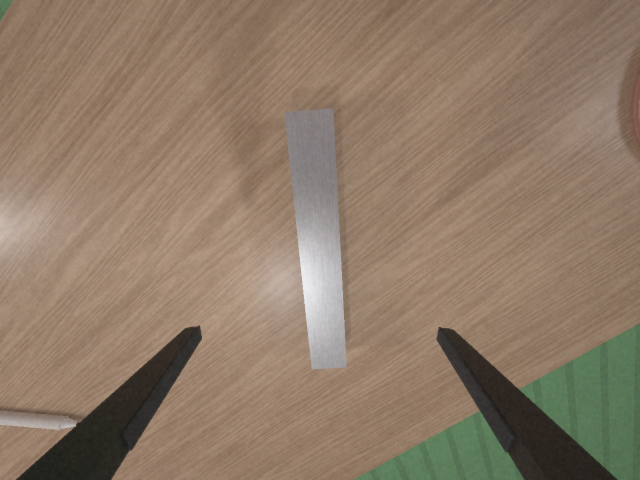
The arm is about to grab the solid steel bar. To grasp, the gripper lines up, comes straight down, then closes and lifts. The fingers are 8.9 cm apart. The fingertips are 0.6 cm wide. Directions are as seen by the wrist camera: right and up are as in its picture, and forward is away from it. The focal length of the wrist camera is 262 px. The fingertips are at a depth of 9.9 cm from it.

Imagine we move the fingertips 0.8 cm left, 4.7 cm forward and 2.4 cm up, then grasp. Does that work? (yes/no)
yes
